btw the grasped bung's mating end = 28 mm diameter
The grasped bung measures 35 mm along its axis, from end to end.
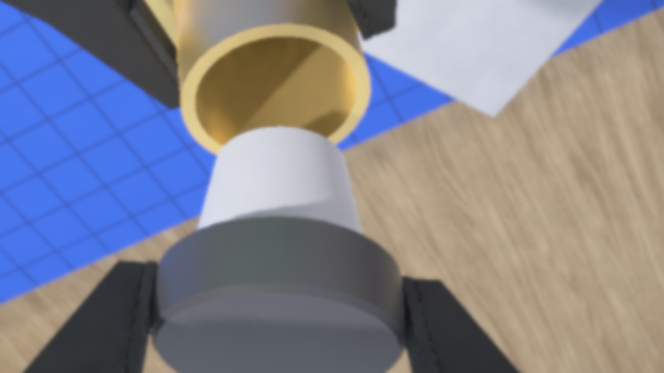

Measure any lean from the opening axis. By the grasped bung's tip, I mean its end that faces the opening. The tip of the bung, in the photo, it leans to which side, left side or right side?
right

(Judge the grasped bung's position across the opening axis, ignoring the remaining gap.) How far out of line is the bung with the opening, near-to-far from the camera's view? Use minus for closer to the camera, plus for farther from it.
+5.7 mm

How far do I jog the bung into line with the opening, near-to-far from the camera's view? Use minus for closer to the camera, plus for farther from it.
-5.7 mm

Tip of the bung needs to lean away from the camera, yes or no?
Yes

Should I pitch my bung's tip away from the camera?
Yes.

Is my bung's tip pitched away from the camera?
No.

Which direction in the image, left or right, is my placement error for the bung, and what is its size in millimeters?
Left, 1.0 mm

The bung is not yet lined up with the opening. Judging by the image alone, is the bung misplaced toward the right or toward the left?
Toward the left
